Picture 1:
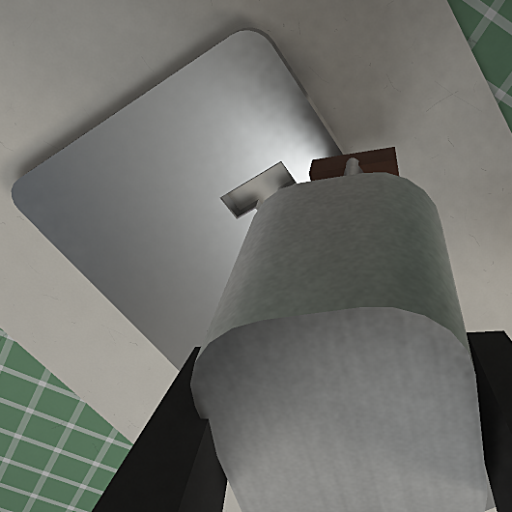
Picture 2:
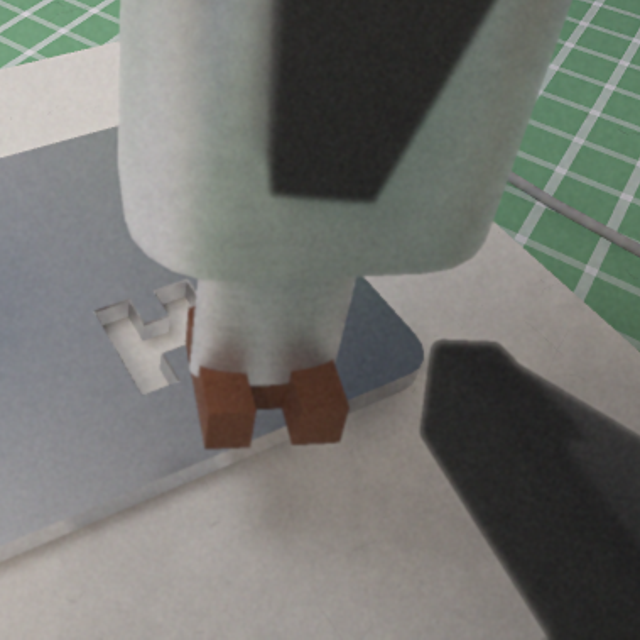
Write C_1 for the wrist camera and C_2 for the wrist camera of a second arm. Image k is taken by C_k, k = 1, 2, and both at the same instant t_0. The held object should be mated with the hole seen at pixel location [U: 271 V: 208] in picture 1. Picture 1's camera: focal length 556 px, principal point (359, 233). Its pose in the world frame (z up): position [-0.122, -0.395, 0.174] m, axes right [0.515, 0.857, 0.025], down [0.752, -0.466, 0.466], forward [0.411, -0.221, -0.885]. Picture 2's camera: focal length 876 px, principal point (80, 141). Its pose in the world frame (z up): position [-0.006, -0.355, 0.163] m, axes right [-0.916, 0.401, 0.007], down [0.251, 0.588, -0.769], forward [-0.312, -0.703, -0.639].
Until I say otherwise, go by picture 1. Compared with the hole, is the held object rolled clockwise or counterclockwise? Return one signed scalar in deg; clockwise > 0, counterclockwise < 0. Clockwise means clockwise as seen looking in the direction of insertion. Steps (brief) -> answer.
Across its tip, its midline runs from (323, 194) to (398, 183)
Matched to the hole, that would run from (328, 206) to (394, 171)
So it's rolled about 21° clockwise
Answer: 21
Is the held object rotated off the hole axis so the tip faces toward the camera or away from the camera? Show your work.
Tip at (360, 189)
50 mm back along its center line: (355, 298)
If it were straight, that would be at (367, 292)
The difference has a component of 7.5 px away from the camera
At about 4.4 px/mm, that's 7.5 / 4.4 = 1.7 mm
Its rear end leans asin(1.7 / 50) = 2° that way, so its tip points toward the camera
Answer: Toward
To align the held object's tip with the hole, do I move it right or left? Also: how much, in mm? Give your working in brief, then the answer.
Tip at (360, 189), hole at (271, 208)
Gap along the axis ≈ 21.5 mm
Pushed straight in, it lands at (358, 161)
Its miss has a component of 80.6 px right
Scale that way ≈ 3.24 px/mm
Offset = 80.6 / 3.24 = 24.9 mm
Answer: 24.9 mm left
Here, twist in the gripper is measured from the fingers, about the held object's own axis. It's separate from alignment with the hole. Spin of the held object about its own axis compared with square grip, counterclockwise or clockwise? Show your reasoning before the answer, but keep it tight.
Across its tip, its midline runs from (323, 194) to (398, 183)
Square in the fingers, that would run from (322, 189) to (399, 188)
So it's rolled about 8° counterclockwise
Answer: Counterclockwise
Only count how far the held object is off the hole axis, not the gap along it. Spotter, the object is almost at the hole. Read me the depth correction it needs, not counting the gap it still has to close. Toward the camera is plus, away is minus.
-19.4 mm
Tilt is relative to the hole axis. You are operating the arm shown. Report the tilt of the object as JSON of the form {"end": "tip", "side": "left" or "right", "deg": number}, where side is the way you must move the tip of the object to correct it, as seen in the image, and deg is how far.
{"end": "tip", "side": "left", "deg": 2}
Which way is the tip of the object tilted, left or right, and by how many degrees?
Right, 2 degrees
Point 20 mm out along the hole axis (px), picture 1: (263, 238)
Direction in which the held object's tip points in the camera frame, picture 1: [0.02, -0.49, 0.87]
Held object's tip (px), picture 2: (257, 393)
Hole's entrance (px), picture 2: (166, 333)
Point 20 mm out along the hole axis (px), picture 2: (173, 269)
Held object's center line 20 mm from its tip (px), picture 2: (271, 312)
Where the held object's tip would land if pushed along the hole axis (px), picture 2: (241, 461)
